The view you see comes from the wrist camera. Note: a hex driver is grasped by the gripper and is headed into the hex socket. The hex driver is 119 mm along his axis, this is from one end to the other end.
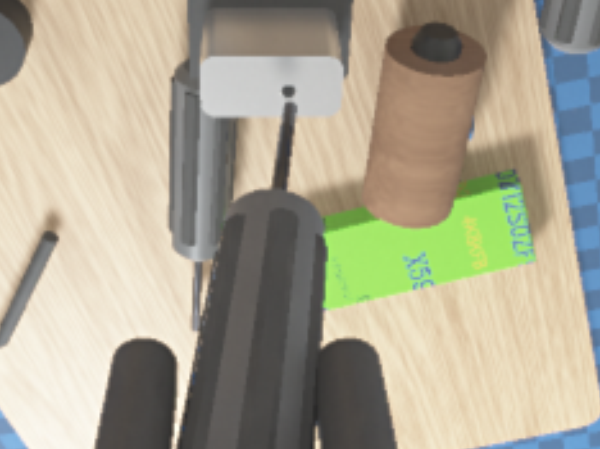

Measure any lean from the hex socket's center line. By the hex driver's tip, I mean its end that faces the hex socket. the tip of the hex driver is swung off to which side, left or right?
right
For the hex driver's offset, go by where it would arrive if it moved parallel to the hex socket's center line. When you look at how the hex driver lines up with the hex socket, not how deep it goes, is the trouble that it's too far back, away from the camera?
No
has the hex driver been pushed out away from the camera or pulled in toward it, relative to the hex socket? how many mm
pulled in toward the camera, 1.2 mm
